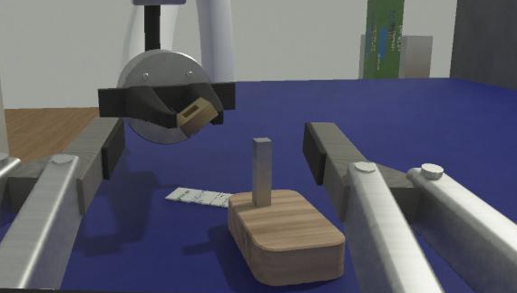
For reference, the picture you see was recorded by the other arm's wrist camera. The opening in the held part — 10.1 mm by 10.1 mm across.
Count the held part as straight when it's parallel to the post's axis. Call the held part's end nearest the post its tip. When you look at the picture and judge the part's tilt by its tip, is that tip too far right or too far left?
The tip is too far right.
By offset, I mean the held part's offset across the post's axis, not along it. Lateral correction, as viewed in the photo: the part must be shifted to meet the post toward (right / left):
Right
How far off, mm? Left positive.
37.7 mm
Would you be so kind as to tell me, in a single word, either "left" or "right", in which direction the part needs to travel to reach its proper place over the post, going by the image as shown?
right
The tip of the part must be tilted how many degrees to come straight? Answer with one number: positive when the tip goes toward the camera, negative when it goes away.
+13.1°
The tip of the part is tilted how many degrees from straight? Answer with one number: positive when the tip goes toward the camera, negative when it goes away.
-13.1°
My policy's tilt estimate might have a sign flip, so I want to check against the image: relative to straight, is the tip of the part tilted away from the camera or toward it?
The tip is tilted away from the camera.
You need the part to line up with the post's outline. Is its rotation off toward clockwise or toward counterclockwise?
It's off toward counterclockwise.
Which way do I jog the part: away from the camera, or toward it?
toward
